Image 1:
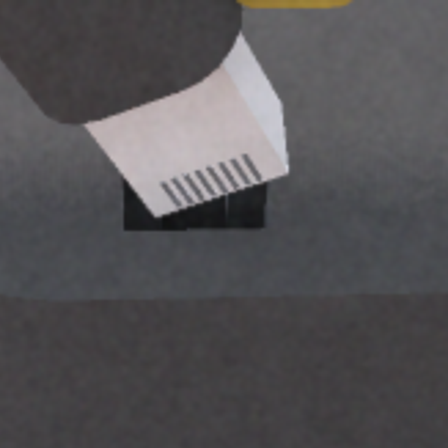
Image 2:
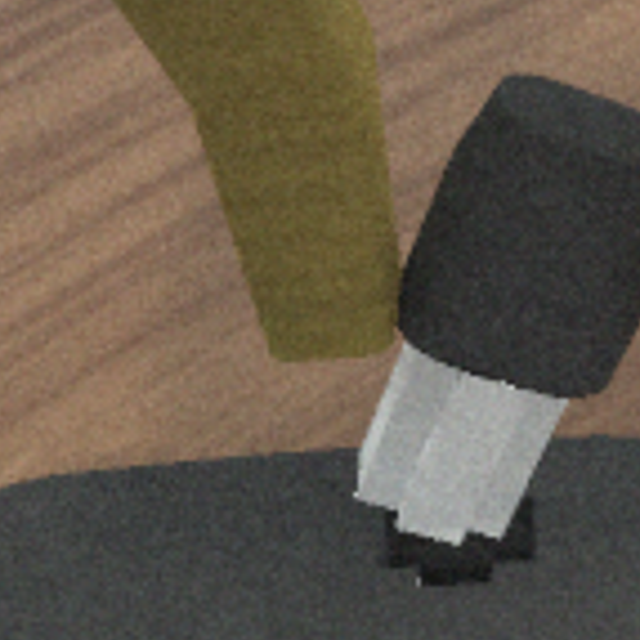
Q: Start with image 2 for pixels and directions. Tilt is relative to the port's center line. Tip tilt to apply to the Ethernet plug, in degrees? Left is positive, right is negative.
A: -25.2°
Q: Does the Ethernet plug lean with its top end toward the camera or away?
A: away
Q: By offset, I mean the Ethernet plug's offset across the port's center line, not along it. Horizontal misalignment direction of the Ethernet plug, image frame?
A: left
